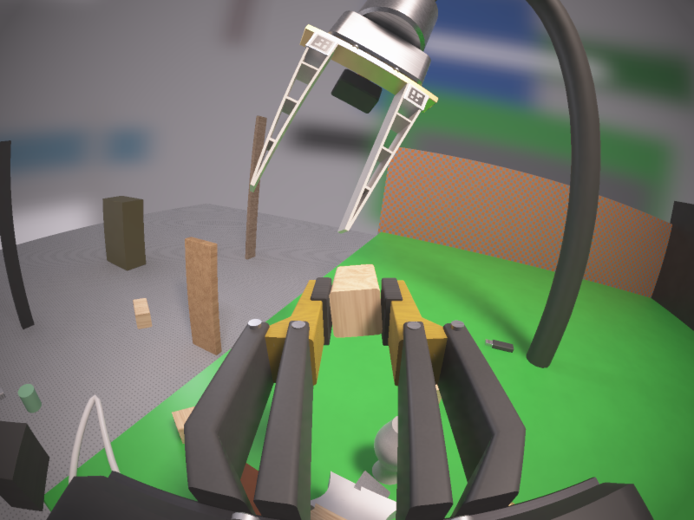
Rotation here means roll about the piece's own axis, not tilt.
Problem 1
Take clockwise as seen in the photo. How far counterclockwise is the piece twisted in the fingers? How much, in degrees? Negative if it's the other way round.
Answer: 5

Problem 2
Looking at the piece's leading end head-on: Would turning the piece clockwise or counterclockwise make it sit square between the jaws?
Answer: Counterclockwise

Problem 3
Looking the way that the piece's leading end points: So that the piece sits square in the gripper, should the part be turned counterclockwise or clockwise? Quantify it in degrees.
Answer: Clockwise, 5°

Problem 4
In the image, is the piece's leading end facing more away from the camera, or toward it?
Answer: Away
